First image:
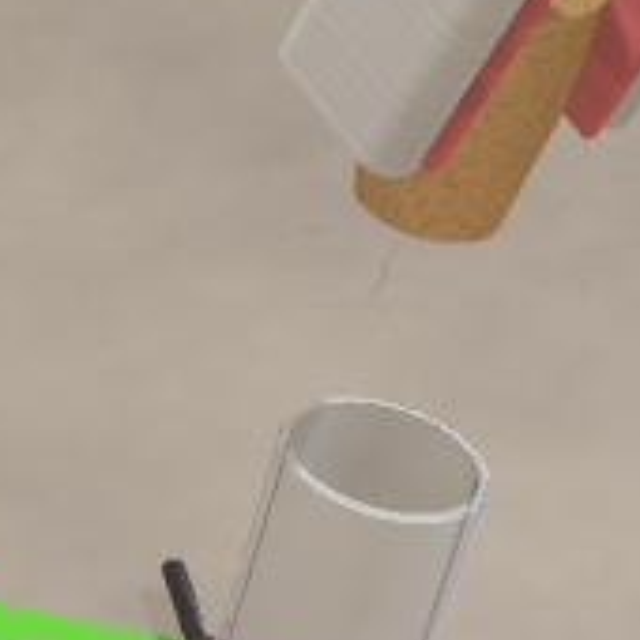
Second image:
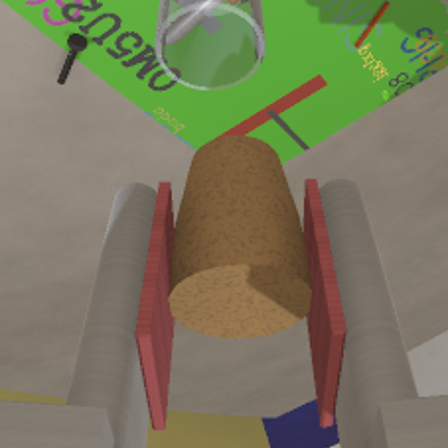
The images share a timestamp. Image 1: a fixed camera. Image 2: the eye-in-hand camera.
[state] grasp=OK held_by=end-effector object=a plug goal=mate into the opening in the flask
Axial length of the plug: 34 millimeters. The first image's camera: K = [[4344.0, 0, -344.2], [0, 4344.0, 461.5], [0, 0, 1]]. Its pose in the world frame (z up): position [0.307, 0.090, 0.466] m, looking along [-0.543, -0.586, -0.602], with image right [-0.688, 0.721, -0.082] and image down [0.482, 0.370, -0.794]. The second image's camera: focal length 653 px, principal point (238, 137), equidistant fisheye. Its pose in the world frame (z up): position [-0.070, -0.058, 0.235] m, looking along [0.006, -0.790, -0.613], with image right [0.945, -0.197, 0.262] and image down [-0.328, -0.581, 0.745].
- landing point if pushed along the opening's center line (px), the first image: (346, 458)
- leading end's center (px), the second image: (235, 167)
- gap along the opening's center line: 39.6 mm
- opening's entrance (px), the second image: (210, 49)
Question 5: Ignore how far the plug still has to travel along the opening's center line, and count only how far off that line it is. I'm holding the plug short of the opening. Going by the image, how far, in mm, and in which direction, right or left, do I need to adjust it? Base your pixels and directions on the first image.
4.8 mm, right
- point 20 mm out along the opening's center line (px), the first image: (425, 330)
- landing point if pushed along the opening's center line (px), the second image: (231, 54)
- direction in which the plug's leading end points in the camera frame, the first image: [-0.17, 0.81, 0.56]
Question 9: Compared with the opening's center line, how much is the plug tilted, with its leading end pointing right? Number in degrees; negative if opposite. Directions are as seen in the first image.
0
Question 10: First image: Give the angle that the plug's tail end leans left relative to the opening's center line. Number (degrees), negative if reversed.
0
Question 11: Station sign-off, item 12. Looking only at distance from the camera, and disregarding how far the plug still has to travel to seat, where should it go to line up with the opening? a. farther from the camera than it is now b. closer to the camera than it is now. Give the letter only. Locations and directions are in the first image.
a
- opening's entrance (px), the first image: (385, 457)
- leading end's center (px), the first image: (427, 202)
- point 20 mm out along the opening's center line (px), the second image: (210, 100)
